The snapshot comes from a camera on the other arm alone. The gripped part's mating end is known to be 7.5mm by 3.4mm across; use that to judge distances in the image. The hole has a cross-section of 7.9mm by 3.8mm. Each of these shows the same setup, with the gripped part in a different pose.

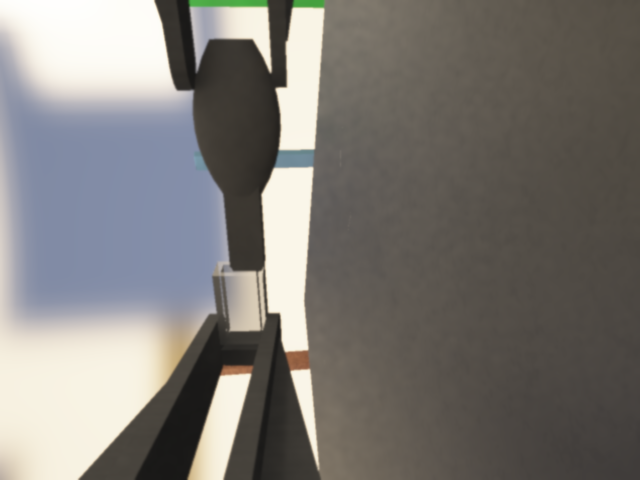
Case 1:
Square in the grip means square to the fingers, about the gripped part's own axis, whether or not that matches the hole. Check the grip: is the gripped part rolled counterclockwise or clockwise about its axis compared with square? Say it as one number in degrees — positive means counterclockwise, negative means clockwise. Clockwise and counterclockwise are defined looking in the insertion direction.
-7

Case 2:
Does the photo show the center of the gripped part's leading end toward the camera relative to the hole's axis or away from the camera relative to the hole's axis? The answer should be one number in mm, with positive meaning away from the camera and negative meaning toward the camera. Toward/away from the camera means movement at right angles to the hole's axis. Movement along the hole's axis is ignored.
-1.0

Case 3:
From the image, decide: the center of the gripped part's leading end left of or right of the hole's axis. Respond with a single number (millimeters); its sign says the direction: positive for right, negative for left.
2.0

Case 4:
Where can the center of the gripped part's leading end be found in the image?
[248, 268]

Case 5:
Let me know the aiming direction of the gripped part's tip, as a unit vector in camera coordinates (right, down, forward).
[0.01, 0.93, 0.38]

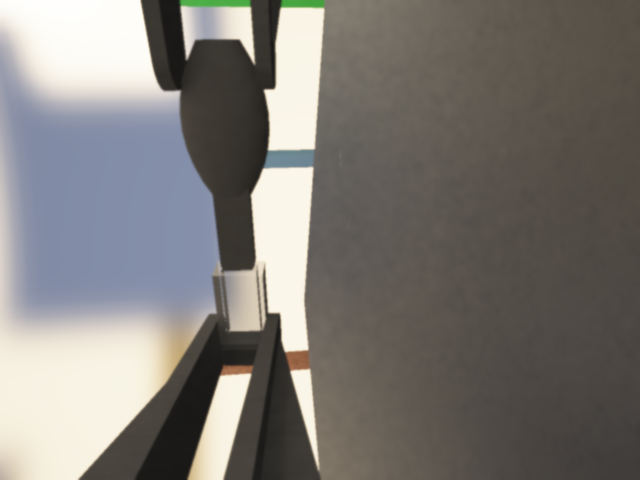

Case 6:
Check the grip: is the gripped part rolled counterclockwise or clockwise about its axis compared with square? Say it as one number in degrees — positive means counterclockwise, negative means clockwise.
0

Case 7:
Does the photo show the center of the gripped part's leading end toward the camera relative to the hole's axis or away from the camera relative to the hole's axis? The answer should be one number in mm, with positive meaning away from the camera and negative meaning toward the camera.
0.0

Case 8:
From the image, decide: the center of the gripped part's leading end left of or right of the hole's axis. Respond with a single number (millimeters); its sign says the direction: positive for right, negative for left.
0.0

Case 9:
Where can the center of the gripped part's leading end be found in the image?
[239, 267]

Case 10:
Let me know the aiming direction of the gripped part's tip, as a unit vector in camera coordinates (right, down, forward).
[0.01, 0.91, 0.42]

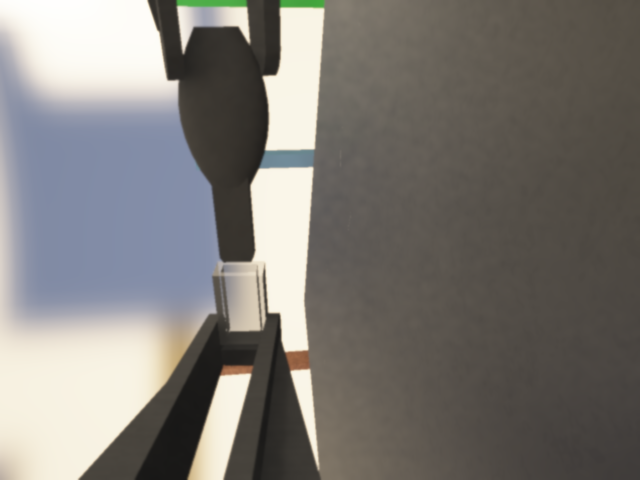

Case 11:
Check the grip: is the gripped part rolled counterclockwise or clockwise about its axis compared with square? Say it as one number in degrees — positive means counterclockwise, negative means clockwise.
-19

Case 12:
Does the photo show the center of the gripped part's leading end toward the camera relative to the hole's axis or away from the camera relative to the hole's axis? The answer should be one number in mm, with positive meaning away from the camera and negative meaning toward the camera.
-0.1

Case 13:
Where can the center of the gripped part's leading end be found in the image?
[238, 259]

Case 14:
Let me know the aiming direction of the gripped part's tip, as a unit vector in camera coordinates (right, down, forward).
[0.01, 0.91, 0.42]

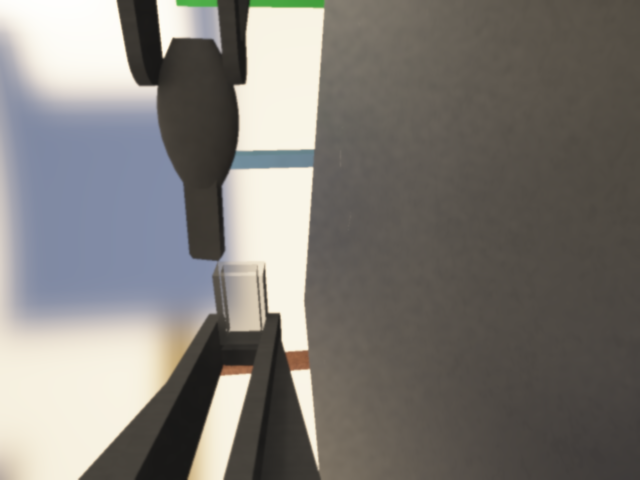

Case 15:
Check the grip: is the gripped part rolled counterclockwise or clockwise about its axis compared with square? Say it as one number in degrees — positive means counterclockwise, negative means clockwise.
-9

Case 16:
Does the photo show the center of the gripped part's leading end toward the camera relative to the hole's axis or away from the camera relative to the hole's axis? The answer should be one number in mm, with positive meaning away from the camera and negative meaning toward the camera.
6.7

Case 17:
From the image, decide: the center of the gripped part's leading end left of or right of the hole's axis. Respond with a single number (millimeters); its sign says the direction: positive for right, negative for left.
-6.8

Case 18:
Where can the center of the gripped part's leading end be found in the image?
[207, 257]

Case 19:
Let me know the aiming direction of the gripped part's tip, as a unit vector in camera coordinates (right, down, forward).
[-0.04, 0.91, 0.41]

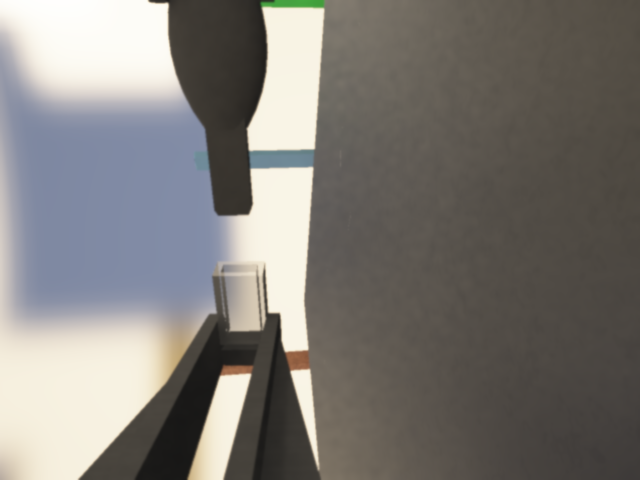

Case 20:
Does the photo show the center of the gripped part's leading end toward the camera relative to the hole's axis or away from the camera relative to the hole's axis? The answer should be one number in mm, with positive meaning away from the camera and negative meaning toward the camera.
-3.3

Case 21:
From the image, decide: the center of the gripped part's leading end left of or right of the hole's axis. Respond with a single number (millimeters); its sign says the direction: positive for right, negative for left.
0.1

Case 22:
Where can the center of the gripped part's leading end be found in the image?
[234, 213]

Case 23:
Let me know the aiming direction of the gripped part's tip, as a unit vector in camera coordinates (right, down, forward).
[0.01, 0.91, 0.42]

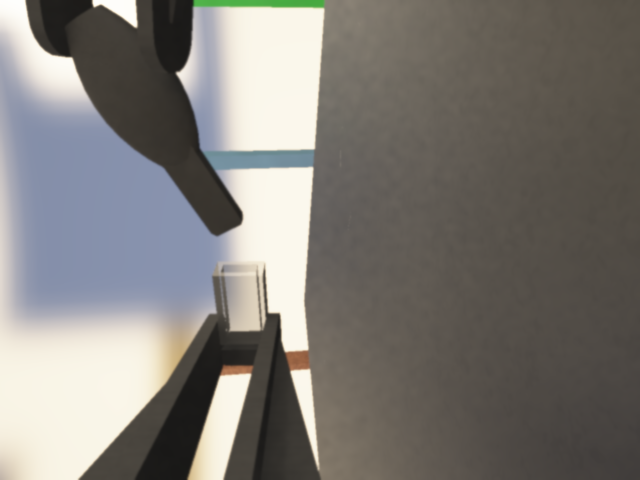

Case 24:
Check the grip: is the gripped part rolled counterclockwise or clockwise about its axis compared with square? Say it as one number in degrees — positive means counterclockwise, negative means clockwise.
16

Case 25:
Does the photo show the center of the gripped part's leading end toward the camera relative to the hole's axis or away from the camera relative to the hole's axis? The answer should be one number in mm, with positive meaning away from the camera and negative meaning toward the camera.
0.9

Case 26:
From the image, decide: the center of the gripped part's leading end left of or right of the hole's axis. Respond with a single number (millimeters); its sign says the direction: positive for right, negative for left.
-1.0

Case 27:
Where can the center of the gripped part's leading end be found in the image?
[230, 227]

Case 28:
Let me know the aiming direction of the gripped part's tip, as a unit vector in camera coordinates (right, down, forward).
[0.47, 0.78, 0.41]

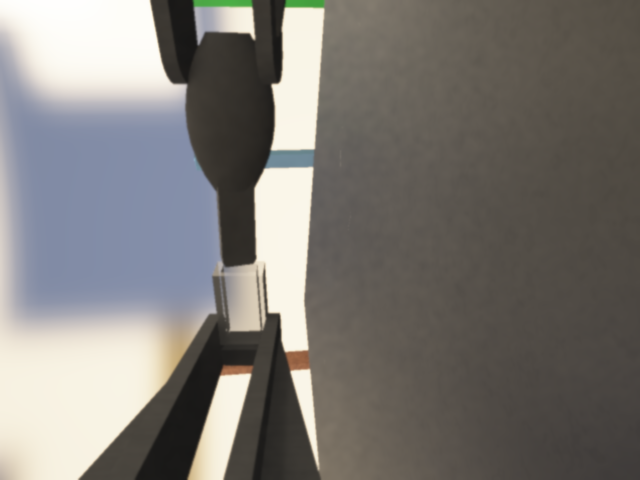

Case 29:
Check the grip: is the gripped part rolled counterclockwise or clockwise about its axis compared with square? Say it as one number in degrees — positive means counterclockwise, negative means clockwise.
22

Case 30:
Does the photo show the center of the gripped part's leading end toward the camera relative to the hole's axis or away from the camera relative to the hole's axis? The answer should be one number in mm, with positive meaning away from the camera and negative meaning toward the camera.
0.0

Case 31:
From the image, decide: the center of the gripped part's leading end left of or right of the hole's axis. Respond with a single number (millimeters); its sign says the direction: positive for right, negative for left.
0.0

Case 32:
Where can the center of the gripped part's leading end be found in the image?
[238, 263]

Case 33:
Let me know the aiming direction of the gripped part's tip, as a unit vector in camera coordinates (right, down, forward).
[-0.03, 0.91, 0.42]

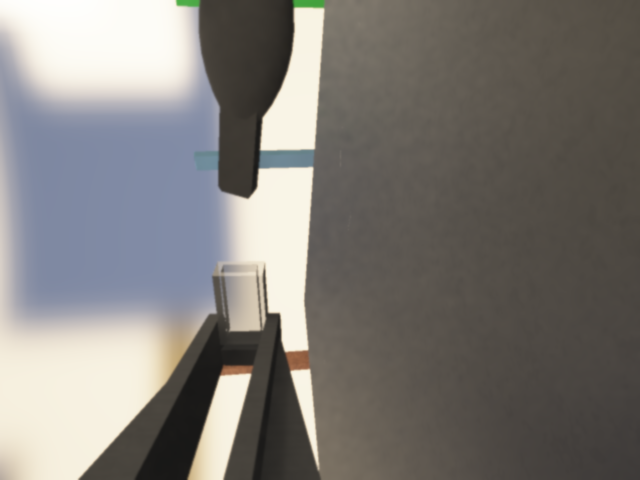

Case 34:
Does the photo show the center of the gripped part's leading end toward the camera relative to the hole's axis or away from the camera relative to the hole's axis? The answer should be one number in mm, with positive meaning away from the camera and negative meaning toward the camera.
1.3

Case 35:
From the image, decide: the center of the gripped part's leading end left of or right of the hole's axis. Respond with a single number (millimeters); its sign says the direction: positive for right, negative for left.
1.1

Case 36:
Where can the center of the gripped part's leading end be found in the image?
[237, 192]

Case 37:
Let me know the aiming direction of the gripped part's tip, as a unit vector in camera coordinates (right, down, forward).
[-0.15, 0.79, 0.59]
